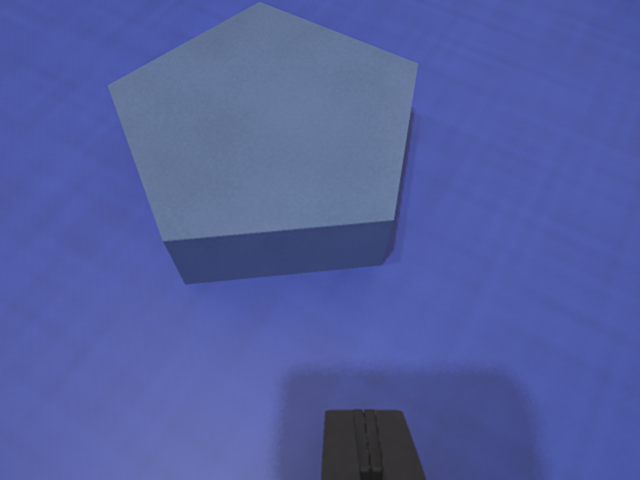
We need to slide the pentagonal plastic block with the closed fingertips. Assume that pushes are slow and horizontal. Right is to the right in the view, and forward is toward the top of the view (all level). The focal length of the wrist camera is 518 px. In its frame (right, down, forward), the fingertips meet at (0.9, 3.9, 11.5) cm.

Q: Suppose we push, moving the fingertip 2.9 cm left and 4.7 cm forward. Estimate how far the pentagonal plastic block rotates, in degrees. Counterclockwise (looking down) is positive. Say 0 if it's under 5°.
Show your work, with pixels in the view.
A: The push goes from (362, 416) to (245, 231).
In the view, it goes mostly up.
The center of mass is at (272, 141). Projected to the push's height, it's at (273, 157).
The push's line passes left of the center of mass.
Pushing up, left of the center of mass, turns it clockwise.
Answer: -11
